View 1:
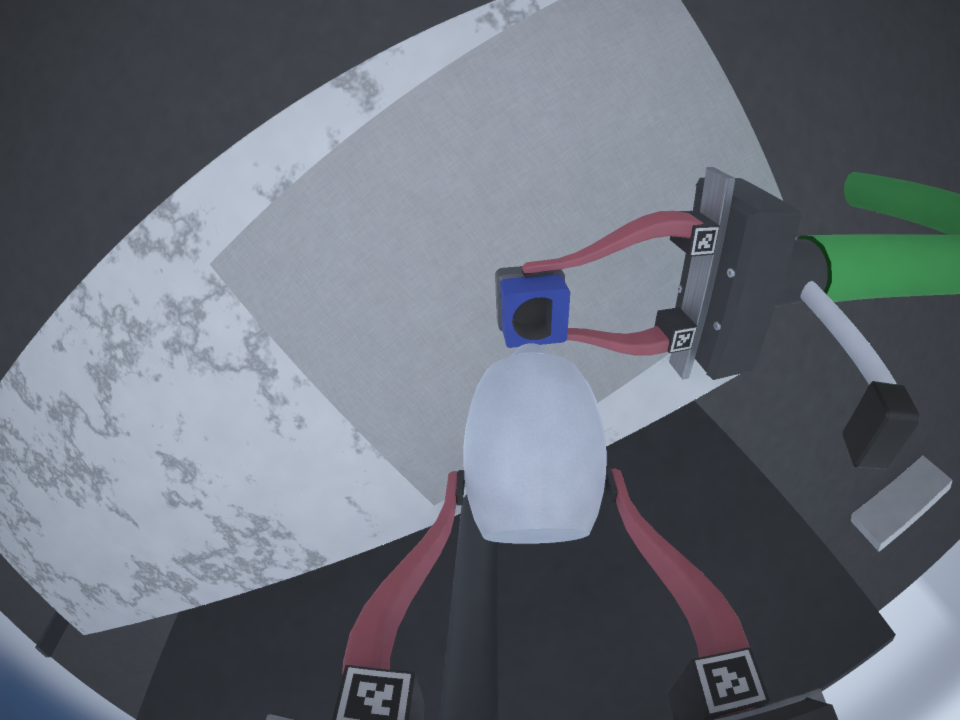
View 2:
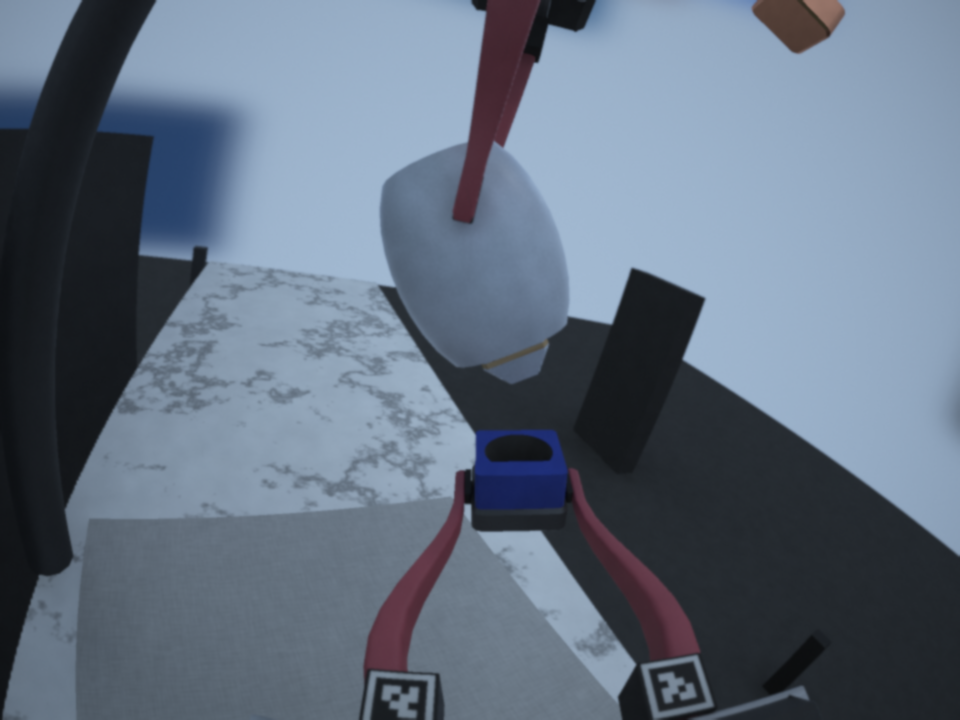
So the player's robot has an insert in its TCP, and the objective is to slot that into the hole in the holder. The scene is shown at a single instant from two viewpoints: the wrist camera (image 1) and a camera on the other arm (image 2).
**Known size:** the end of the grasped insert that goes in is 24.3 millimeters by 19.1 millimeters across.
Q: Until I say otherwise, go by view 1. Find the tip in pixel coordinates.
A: x=530, y=350
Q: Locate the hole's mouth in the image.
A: x=537, y=319
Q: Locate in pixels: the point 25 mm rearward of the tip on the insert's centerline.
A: x=532, y=403
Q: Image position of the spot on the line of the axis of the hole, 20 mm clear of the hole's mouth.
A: x=546, y=344
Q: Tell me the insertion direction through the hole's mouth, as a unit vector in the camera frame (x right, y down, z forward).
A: [-0.10, -0.62, 0.78]
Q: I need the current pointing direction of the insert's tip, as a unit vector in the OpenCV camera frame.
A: [0.01, -0.87, 0.49]
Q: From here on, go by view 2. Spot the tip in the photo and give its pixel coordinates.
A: x=524, y=376
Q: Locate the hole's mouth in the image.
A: x=518, y=451
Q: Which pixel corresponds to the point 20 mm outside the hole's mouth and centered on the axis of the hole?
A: x=520, y=400
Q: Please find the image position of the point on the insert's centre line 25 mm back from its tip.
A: x=498, y=310
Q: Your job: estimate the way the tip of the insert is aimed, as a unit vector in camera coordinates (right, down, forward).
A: [0.37, 0.91, 0.20]
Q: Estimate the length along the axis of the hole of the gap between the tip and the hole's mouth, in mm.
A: 25
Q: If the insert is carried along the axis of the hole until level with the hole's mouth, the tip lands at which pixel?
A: x=521, y=439
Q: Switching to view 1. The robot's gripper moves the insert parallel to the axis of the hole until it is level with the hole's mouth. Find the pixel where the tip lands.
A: x=520, y=318
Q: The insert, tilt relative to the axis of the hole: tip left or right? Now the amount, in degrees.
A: 13° right
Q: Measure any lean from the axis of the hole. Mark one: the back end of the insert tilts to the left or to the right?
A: left
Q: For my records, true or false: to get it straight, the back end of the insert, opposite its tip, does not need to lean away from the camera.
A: True
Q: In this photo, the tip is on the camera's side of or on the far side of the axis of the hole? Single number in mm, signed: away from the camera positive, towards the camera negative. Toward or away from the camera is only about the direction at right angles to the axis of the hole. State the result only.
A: -4
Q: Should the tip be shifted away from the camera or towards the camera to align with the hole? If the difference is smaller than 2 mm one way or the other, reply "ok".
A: away
